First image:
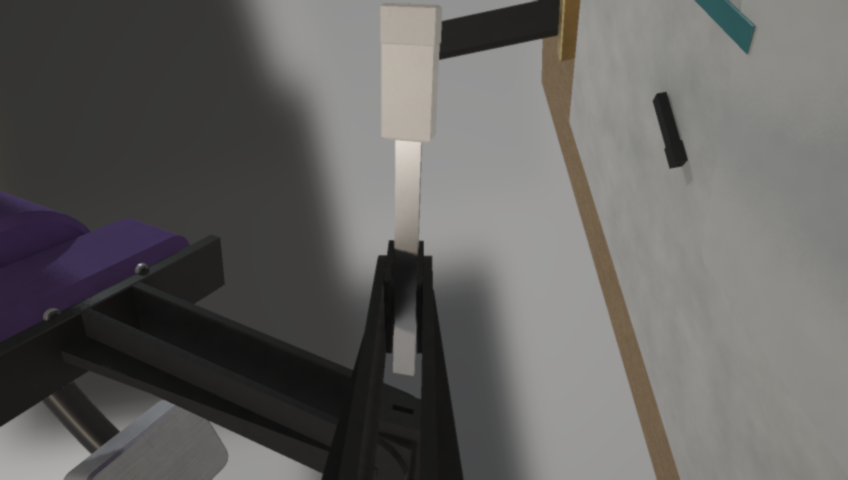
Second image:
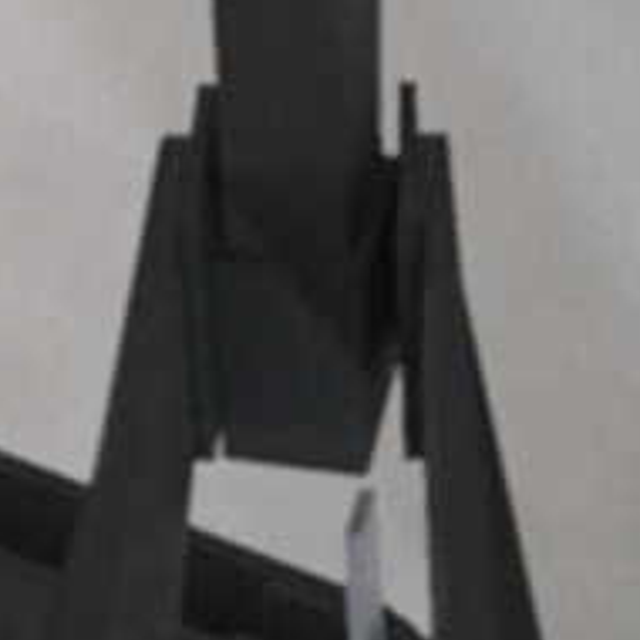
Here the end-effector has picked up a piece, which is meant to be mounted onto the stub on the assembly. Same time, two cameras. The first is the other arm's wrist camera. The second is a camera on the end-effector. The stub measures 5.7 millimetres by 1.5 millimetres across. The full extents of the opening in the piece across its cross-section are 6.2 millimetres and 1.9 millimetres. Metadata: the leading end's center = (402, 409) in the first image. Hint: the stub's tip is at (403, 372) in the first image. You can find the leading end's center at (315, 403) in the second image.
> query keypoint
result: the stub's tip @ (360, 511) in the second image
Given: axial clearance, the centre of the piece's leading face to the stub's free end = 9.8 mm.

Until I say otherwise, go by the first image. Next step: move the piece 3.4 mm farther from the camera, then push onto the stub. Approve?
Not yet. Swing the piece's tail end 3.2° right and 3.4° closer to the camera, pivoting on its leading end. Then make that move, and push it straight on.

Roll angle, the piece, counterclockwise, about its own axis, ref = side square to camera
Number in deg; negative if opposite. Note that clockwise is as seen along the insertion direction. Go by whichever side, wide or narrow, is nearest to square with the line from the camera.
11.3

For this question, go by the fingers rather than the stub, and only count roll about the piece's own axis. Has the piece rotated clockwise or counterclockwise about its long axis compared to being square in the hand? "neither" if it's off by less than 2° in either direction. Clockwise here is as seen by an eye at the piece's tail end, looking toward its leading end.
Clockwise
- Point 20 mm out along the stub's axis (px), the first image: (402, 428)
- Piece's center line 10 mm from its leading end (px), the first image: (400, 435)
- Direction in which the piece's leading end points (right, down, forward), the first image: [0.09, -0.88, -0.46]
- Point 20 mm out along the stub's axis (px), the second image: (349, 302)
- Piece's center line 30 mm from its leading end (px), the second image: (303, 74)
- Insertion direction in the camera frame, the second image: [0.05, 0.89, 0.45]
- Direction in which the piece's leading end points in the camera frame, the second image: [0.03, 0.85, 0.52]
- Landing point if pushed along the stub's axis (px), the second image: (321, 501)
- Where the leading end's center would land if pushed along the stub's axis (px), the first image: (403, 380)

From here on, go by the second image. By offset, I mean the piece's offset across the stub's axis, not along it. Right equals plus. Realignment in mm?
3.1 mm

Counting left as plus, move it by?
-3.1 mm
